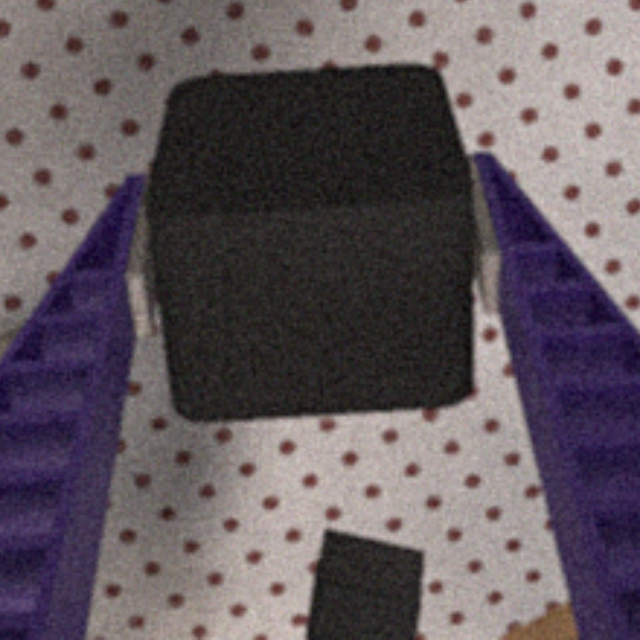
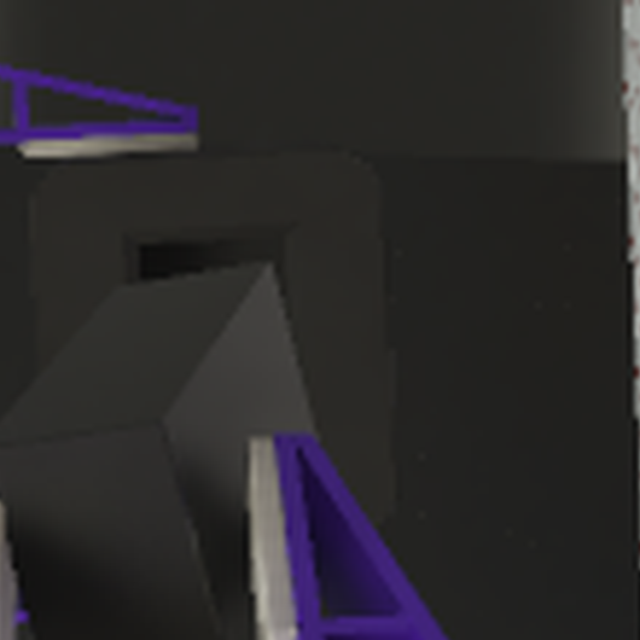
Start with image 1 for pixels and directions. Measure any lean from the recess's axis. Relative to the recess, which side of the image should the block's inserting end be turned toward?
Left
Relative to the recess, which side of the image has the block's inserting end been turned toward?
Right
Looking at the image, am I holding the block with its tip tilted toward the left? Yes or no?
No
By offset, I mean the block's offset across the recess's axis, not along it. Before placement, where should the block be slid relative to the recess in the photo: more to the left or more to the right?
It should be slid more to the left.
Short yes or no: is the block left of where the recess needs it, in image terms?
No
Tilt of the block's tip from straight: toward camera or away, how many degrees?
Away, 17°
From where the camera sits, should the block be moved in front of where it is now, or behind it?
behind
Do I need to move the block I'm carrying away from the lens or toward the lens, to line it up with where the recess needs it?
I need to move it away from the lens.
